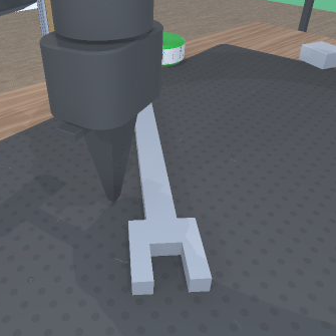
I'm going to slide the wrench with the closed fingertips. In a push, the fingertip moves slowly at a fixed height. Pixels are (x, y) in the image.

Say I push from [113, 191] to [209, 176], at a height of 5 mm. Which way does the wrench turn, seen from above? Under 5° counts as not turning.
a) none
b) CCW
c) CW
b
